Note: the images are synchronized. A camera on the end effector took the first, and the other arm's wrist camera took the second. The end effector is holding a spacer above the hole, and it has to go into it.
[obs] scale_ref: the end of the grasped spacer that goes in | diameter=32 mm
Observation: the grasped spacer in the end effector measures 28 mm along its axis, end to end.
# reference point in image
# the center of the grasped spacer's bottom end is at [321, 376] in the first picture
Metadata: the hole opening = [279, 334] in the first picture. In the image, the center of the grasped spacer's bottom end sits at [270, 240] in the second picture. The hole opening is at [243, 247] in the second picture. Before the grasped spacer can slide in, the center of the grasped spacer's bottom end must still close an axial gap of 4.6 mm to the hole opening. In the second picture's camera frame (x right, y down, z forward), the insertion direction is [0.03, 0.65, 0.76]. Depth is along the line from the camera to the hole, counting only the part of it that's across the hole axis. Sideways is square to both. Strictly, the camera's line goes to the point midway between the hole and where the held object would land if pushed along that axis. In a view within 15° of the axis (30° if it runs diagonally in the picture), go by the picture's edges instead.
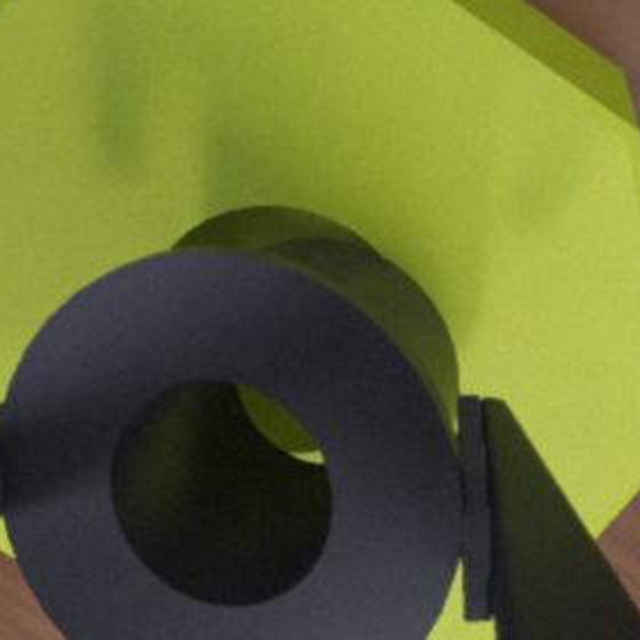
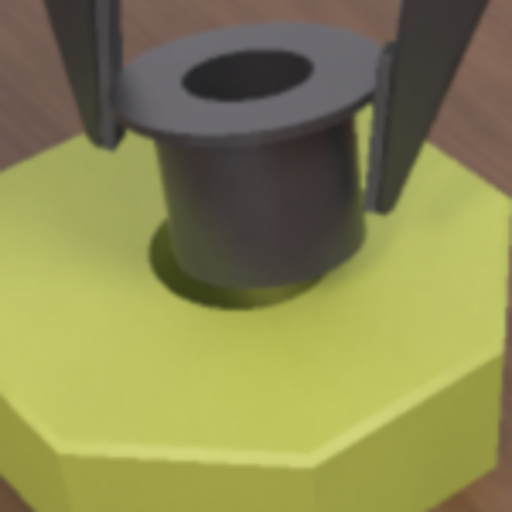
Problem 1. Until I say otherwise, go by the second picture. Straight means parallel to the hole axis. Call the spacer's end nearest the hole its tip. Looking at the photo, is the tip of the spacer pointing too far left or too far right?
It's pointing too far right.

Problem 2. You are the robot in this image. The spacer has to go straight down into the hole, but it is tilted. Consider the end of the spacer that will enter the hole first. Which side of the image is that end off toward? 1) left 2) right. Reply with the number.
2

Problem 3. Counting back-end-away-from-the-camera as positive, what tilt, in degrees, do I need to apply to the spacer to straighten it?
-12 degrees

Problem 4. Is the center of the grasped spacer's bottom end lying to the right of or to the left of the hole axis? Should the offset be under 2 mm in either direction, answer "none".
right

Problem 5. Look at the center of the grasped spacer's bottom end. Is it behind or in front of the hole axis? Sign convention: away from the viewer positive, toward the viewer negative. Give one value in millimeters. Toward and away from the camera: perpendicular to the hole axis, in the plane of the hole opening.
-4

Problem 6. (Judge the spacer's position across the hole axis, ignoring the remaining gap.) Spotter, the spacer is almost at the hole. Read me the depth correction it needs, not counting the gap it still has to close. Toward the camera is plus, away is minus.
-4 mm
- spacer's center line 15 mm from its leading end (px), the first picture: [273, 431]
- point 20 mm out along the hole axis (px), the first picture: [231, 433]
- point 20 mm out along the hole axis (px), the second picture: [233, 147]
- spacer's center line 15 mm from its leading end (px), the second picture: [258, 155]
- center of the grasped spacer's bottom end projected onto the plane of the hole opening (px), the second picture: [272, 261]
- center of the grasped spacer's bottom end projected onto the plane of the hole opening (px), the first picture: [329, 355]

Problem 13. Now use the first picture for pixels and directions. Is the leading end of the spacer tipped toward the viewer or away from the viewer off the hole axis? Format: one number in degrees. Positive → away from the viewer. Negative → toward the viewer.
6

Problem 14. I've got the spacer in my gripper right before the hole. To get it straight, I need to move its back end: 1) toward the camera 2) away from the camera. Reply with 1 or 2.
2
